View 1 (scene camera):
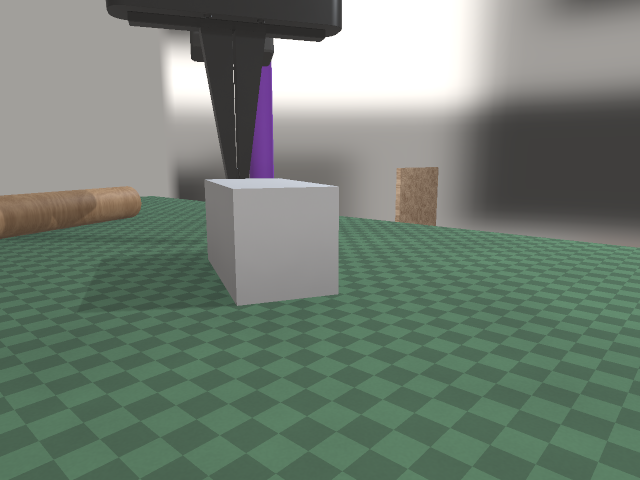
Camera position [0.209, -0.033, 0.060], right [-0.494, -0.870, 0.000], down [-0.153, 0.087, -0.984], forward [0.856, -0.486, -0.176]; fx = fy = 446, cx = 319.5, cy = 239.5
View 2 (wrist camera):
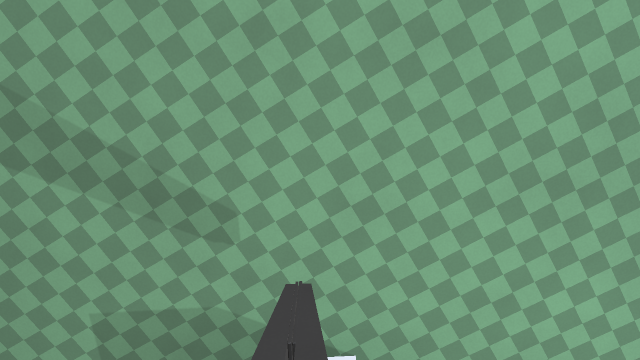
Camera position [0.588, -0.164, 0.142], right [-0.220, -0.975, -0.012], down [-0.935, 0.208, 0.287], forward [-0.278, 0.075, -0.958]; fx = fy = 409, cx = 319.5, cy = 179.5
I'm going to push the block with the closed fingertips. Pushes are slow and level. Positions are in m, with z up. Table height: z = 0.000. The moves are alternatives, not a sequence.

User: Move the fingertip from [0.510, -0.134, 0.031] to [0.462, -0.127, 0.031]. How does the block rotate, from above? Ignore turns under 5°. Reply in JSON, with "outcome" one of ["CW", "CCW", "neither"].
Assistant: {"outcome": "neither"}

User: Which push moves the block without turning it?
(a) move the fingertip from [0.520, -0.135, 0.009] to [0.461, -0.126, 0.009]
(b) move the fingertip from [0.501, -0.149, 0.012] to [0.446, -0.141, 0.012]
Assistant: (a)

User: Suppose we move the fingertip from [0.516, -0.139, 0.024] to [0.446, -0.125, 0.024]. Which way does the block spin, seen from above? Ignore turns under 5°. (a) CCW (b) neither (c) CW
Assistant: b

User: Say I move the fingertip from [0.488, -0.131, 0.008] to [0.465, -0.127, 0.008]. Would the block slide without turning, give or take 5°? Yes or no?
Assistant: Yes

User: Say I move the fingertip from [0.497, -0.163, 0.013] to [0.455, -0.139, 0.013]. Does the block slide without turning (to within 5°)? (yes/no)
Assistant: yes

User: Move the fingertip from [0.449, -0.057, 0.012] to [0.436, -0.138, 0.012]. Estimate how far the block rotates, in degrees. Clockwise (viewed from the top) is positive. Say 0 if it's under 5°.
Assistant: 41

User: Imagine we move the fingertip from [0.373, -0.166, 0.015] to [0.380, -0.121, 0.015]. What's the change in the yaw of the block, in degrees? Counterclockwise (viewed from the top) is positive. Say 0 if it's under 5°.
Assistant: -20

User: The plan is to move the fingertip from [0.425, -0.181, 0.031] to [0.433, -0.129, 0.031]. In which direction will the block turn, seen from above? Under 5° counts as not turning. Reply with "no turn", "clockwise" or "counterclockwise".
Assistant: counterclockwise

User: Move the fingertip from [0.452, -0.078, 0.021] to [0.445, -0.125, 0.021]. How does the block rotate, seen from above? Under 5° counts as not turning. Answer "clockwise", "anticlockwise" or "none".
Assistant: clockwise
